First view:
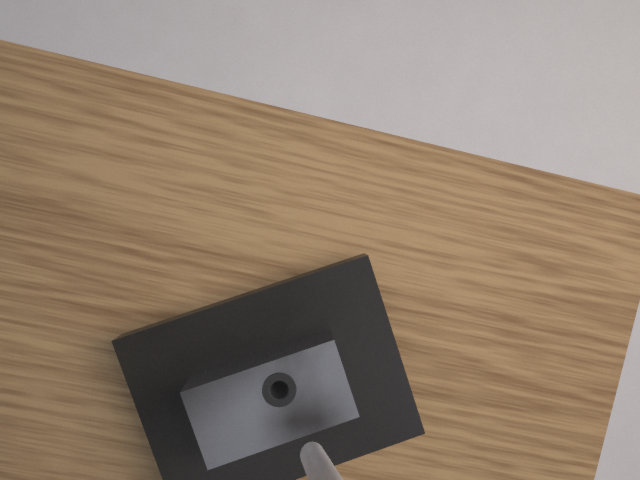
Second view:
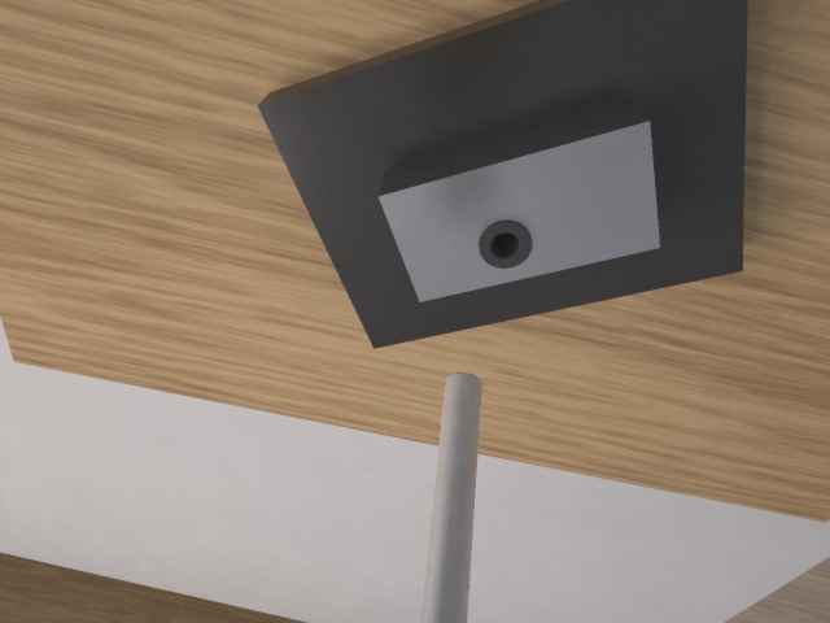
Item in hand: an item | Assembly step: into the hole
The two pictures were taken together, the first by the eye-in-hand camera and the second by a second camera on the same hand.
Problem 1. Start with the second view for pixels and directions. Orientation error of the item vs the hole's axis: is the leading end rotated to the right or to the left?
Right

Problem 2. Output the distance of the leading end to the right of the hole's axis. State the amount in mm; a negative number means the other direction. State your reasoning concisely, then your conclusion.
Leading end at (464, 380), hole at (505, 246)
Gap along the axis ≈ 69.5 mm
Pushed straight in, it lands at (463, 247)
Its miss has a component of 42.5 px to the left
Scale that way ≈ 2.75 px/mm
Offset = 42.5 / 2.75 = 15.5 mm
Answer: -15.5

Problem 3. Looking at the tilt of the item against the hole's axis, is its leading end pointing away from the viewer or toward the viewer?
Toward
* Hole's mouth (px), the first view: (279, 390)
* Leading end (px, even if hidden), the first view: (312, 454)
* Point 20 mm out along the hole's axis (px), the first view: (278, 405)
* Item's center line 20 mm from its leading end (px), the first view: (317, 466)
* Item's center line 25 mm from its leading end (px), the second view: (456, 470)
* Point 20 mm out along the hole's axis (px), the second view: (509, 276)
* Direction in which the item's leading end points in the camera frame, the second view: [0.12, -0.82, 0.56]
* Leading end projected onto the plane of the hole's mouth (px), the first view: (306, 387)

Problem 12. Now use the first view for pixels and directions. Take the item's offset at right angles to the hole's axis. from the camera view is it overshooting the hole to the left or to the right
to the right

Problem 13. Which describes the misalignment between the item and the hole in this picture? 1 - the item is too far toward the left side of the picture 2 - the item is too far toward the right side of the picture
2
